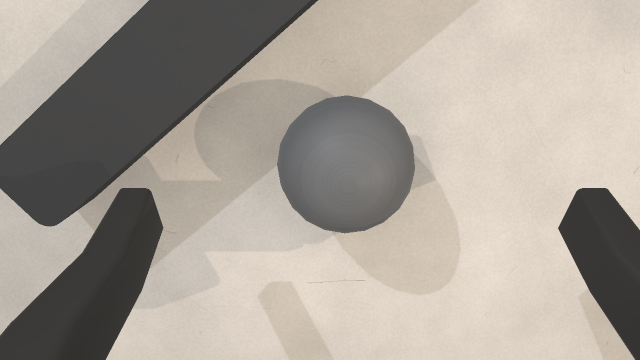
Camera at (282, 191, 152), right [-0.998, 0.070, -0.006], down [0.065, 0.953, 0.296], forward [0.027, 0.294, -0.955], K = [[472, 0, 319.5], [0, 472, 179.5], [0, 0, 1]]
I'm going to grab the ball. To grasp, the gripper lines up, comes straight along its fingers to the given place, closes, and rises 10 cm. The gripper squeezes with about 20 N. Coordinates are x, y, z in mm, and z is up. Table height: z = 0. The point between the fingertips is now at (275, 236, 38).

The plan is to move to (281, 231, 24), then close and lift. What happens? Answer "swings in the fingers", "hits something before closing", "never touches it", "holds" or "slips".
holds

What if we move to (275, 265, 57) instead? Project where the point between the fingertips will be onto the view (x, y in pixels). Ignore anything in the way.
(373, 355)
